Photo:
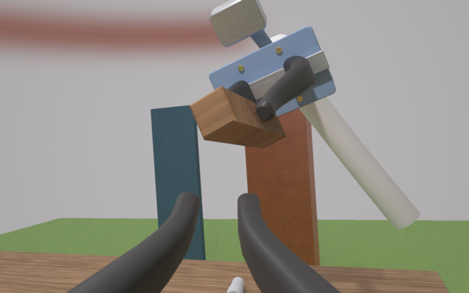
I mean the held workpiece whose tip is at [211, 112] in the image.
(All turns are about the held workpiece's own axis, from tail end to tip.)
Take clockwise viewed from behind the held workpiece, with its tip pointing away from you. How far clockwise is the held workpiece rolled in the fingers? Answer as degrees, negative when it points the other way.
6
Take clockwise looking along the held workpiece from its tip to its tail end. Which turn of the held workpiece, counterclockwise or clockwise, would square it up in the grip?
clockwise
